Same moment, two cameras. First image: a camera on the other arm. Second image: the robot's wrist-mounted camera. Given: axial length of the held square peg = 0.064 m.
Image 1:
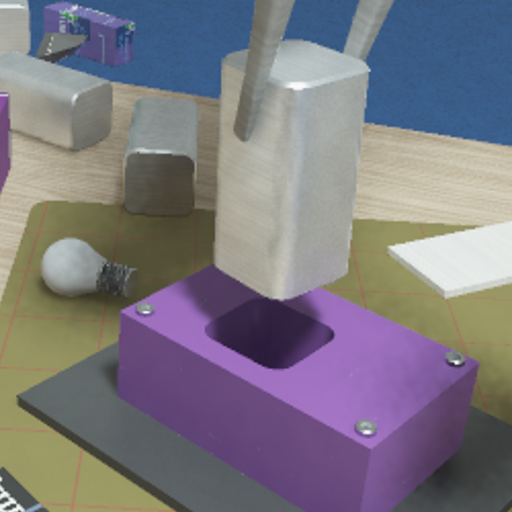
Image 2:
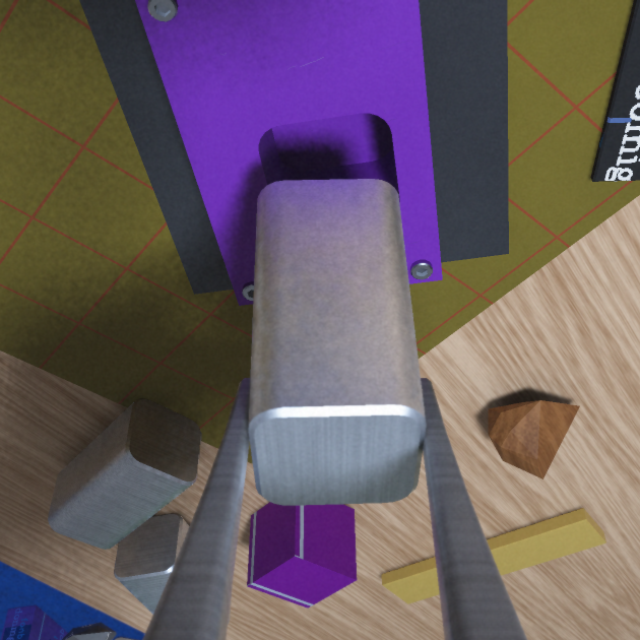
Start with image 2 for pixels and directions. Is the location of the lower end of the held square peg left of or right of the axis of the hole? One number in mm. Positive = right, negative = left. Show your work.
Tip at (328, 232), hole at (331, 176)
Gap along the axis ≈ 22.0 mm
Pushed straight in, it lands at (327, 174)
Its miss has a component of 3.6 px left
Scale that way ≈ 4.03 px/mm
Offset = 3.6 / 4.03 = 0.9 mm
Final answer: -0.9
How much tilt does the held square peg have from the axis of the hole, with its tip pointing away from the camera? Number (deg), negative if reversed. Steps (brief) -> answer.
If it were straight, the held square peg would be seen about 39° from end-on
It's seen about 41° from end-on
Its back end leans 41 - 39 = 2° away from the camera, so its tip points towards the camera
Final answer: -2
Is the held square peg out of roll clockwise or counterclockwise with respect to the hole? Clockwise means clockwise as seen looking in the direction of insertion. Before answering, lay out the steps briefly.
Across its tip, its midline runs from (264, 233) to (391, 230)
Matched to the hole, that would run from (266, 240) to (391, 223)
So it's rolled about 9° clockwise
Final answer: clockwise
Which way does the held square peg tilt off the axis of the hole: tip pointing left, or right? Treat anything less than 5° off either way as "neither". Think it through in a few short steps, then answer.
Tip at (328, 232)
50 mm back along its center line: (335, 403)
If it were straight, that would be at (331, 398)
The difference has a component of 4.0 px right
At about 5.14 px/mm, that's 4.0 / 5.14 = 0.8 mm
Its back end leans asin(0.8 / 50) = 1° that way, so its tip points left
Final answer: neither
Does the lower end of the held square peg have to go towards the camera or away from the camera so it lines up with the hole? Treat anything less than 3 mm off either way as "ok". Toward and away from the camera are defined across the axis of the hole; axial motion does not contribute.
ok
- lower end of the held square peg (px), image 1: (279, 269)
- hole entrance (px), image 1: (269, 331)
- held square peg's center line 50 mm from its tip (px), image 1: (291, 109)
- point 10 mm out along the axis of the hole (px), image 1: (272, 304)
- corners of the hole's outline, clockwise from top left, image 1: (195, 330), (261, 293), (343, 333), (279, 375)
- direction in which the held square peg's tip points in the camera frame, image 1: [-0.02, 0.88, 0.48]
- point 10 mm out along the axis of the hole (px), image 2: (331, 201)
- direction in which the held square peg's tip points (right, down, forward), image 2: [-0.03, -0.78, 0.62]
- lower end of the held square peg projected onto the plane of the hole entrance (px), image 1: (272, 331)
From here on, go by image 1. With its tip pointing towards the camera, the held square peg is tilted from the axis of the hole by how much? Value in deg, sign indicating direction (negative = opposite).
1
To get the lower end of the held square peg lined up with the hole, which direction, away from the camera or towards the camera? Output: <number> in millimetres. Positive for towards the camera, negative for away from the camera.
0.3
